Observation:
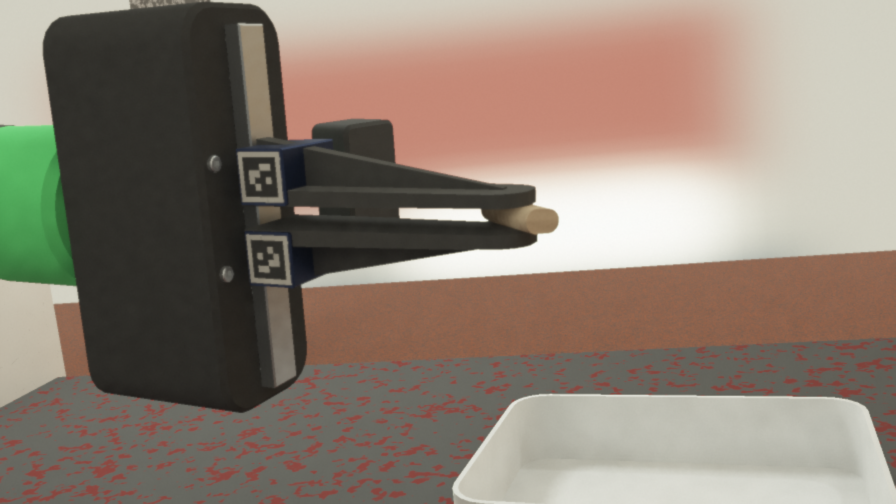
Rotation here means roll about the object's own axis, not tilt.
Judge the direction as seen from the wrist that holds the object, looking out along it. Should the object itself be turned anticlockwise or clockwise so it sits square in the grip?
clockwise
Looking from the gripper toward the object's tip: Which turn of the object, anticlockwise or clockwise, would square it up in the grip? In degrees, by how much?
clockwise, 5 degrees
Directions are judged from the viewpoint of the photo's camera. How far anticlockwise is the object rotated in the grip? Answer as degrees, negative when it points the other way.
-5
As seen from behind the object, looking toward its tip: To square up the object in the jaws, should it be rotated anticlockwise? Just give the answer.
no
